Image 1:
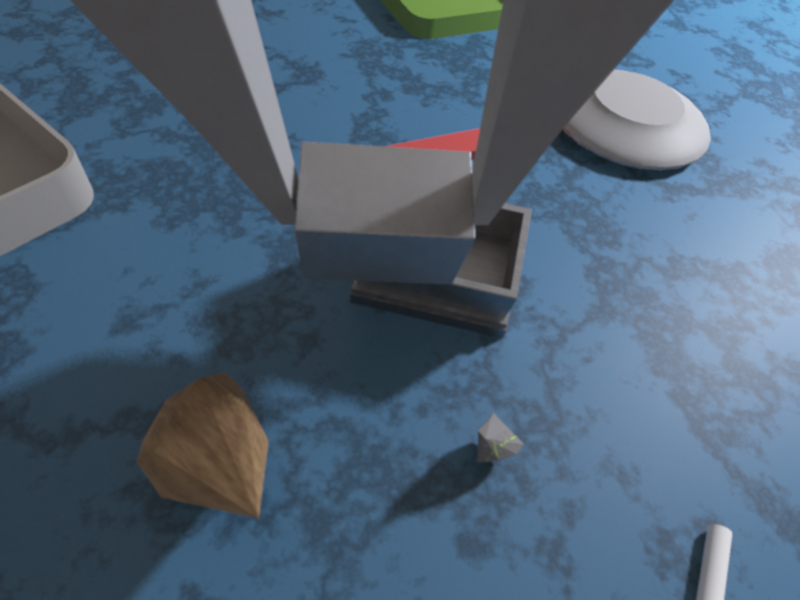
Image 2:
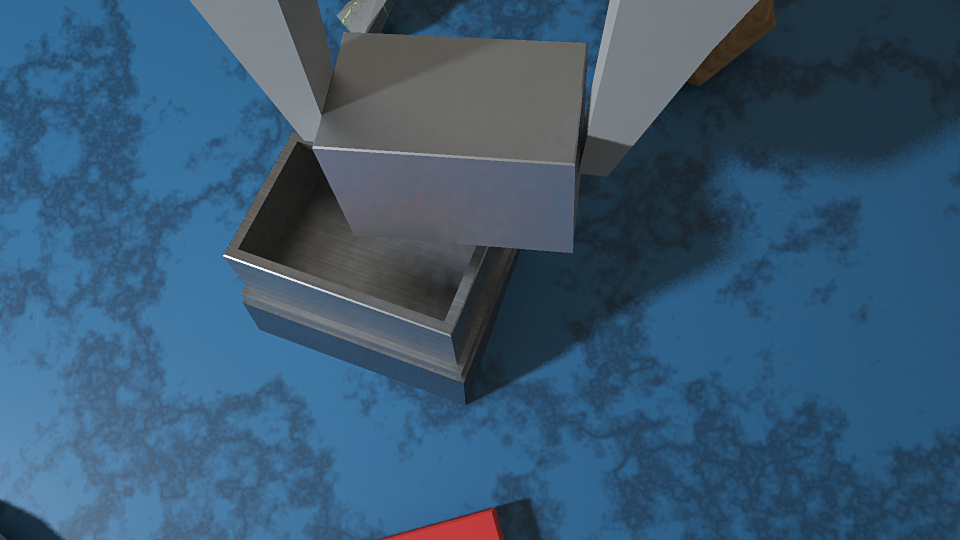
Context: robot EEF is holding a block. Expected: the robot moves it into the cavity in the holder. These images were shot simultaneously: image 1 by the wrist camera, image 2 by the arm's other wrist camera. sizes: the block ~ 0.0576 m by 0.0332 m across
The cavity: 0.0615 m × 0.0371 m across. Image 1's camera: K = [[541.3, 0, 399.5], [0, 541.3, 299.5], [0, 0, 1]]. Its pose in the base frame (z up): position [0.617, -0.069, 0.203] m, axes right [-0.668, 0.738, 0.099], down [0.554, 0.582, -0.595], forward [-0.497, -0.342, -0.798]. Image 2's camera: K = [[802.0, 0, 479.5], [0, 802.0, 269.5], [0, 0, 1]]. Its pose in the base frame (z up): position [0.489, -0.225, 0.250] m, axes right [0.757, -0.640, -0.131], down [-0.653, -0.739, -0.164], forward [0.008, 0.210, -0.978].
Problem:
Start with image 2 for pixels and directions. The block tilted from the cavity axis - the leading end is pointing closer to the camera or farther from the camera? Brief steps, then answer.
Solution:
Leading end at (470, 190)
30 mm back along its center line: (457, 122)
If it were straight, that would be at (464, 126)
The difference has a component of 5.0 px farther from the camera
At about 3.59 px/mm, that's 5.0 / 3.59 = 1.4 mm
Its rear end leans asin(1.4 / 30) = 3° that way, so its leading end points closer to the camera
Final answer: closer

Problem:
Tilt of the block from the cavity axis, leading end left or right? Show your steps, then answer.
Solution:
Leading end at (470, 190)
30 mm back along its center line: (457, 122)
If it were straight, that would be at (464, 126)
The difference has a component of 5.7 px left
At about 4.25 px/mm, that's 5.7 / 4.25 = 1.3 mm
Its rear end leans asin(1.3 / 30) = 2° that way, so its leading end points right
Final answer: right

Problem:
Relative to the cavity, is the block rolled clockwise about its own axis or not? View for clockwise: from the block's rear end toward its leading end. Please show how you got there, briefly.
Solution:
Across its leading end, its midline runs from (366, 182) to (578, 197)
Matched to the cavity, that would run from (374, 162) to (573, 219)
So it's rolled about 13° counterclockwise
Final answer: no

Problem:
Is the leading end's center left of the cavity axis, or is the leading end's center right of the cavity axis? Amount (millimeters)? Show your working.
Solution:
Leading end at (470, 190), cavity at (366, 226)
Gap along the axis ≈ 9.2 mm
Pushed straight in, it lands at (472, 206)
Its miss has a component of 107.3 px right
Scale that way ≈ 3.6 px/mm
Offset = 107.3 / 3.6 = 29.8 mm
Final answer: 29.8 mm right

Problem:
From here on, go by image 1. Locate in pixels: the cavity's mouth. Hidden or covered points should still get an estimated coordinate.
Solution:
(446, 234)

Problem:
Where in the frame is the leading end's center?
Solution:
(379, 243)

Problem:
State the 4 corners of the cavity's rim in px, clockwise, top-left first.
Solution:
(386, 182), (524, 213), (510, 290), (364, 256)

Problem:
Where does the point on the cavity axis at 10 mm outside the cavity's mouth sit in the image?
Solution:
(449, 222)

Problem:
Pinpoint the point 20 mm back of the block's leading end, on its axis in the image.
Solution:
(382, 219)

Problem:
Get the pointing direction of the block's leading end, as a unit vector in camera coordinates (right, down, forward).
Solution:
[-0.10, 0.34, 0.93]

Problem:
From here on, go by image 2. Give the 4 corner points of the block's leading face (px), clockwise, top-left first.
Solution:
(378, 132), (583, 145), (572, 253), (354, 235)

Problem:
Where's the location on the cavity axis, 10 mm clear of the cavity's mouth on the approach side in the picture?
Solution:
(360, 209)

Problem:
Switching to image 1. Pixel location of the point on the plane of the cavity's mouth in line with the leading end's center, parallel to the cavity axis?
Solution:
(379, 253)

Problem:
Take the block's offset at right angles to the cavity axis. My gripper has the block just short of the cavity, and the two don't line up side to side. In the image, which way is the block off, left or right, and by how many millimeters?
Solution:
Left, 26.7 mm

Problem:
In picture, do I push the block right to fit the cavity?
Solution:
Yes
